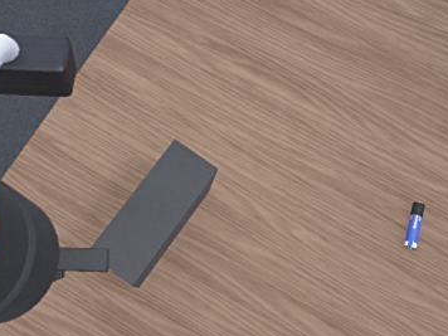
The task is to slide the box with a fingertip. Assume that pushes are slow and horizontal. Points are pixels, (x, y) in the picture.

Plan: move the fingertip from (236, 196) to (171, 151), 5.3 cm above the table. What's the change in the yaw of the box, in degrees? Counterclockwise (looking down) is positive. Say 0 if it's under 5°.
37
